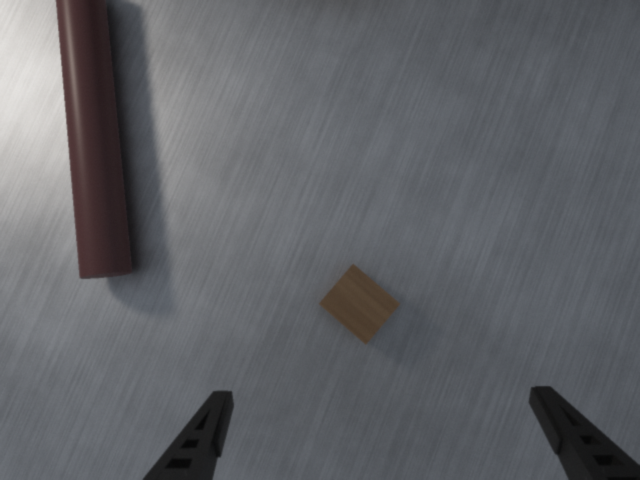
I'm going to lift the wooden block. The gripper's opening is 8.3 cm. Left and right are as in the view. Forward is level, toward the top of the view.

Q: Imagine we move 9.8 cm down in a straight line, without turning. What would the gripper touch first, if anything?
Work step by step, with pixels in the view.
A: Path of the gripper's tip: (379, 396) to (363, 352)
Height above the table: 11.4 cm to 1.6 cm
Nothing is in the way.
Answer: Nothing
